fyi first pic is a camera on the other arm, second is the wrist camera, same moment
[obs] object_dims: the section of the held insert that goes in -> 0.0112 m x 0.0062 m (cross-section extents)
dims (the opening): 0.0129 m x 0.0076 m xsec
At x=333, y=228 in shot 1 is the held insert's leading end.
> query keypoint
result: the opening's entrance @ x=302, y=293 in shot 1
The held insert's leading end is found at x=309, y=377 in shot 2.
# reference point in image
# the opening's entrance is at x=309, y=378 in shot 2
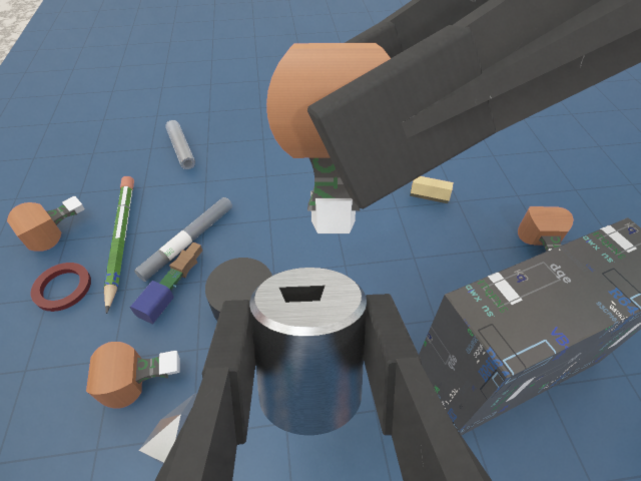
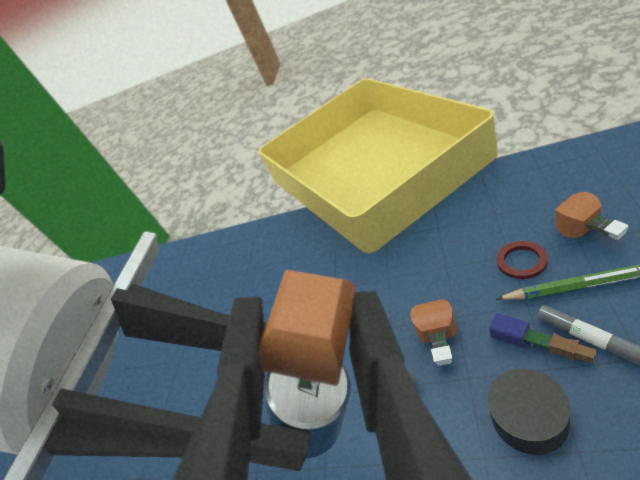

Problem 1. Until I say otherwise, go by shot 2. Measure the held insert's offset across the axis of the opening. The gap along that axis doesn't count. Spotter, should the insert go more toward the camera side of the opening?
No
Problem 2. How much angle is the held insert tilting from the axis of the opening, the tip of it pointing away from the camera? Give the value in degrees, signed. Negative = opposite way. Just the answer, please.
0
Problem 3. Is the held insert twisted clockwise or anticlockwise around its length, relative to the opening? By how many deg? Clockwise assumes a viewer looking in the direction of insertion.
4° clockwise
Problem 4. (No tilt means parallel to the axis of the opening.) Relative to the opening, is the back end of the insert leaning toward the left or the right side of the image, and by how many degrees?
Toward the left side, 2 degrees
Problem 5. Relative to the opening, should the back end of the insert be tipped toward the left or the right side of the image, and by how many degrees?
Toward the right side, 2 degrees
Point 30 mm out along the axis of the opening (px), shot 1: x=299, y=187
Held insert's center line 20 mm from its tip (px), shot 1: x=334, y=149
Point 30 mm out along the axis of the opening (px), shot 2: x=313, y=337
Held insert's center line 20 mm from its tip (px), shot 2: x=309, y=346
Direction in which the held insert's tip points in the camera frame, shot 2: [-0.02, 0.68, 0.73]
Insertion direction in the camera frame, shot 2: [-0.06, 0.68, 0.73]
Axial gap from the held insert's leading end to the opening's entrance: 0.019 m
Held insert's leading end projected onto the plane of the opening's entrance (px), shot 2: x=307, y=401
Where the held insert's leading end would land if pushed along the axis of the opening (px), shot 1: x=332, y=291
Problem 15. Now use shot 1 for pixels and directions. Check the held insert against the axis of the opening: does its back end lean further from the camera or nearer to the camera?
Nearer
